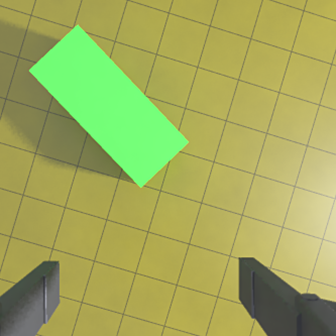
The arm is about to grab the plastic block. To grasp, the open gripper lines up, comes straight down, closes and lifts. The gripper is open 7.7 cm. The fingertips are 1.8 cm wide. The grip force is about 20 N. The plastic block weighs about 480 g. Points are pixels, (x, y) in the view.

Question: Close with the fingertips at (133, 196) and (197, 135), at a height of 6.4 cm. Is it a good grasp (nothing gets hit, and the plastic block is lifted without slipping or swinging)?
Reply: No.
